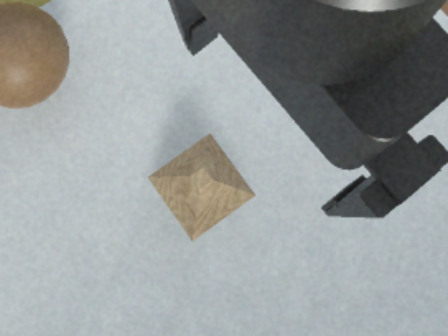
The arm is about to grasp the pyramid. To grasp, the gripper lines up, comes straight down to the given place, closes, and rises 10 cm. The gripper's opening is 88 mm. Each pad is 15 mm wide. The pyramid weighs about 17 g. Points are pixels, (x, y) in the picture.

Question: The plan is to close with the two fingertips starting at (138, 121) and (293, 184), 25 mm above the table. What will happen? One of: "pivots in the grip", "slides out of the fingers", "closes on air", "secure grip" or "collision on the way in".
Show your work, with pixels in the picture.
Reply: Way in: clear.
The fingers overlap it by 6 mm from their tips.
They meet a corner or a slope.
That's too steep for friction to hold.
Answer: slides out of the fingers
